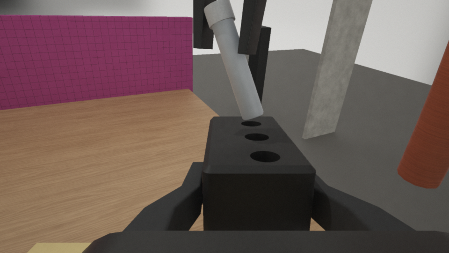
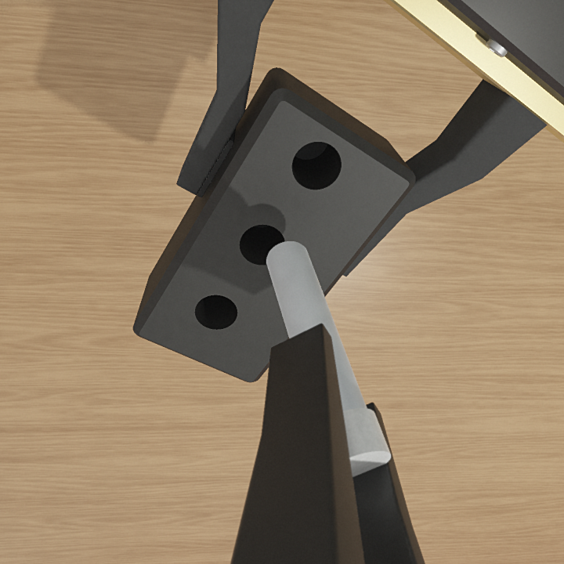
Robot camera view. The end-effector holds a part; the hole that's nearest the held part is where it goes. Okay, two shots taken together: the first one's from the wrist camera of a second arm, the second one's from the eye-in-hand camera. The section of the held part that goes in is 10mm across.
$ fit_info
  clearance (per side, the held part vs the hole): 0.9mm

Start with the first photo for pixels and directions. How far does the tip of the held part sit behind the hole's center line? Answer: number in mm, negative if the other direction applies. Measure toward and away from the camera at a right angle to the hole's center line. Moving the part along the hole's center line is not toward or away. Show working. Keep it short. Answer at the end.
The first photo: tip at (253, 116), hole at (256, 136)
The second photo: tip at (285, 254), hole at (262, 245)
Let g be the gap along the axis, d the offset away from the first photo's camera, and s the offset to the right in the first photo
s ≈ -1.9 mm
In the first photo it looks 9.0 mm out along the axis: 0.95 g + 0.31 d = 9.0
In the second photo it looks 5.4 mm across the axis (right is positive): -0.67 d - 0.75 s = 5.4
Solving: g = 11.4 mm, d = -5.9 mm
Answer: -5.9
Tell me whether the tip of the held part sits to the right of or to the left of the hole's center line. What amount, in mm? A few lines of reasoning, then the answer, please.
Tip at (253, 116), hole at (256, 136)
Gap along the axis ≈ 11.4 mm
Pushed straight in, it lands at (252, 140)
Its miss has a component of 3.9 px to the left
Scale that way ≈ 2.11 px/mm
Offset = 3.9 / 2.11 = 1.8 mm
Answer: Left, 1.8 mm
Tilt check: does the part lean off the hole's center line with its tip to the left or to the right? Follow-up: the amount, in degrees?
Right, 20 degrees
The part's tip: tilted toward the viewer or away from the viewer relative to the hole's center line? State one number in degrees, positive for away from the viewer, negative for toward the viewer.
-7
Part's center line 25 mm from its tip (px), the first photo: (236, 64)
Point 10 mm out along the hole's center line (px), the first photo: (257, 117)
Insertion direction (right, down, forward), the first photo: [0.00, 0.96, 0.27]
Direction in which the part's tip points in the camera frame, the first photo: [0.33, 0.94, 0.10]
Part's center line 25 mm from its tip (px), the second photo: (315, 341)
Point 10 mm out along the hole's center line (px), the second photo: (263, 264)
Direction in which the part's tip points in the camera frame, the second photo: [-0.24, -0.75, 0.61]
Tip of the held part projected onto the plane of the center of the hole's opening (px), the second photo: (283, 233)
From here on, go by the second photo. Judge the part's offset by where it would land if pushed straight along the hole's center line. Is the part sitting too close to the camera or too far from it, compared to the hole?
Too close
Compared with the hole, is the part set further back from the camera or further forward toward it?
Further forward
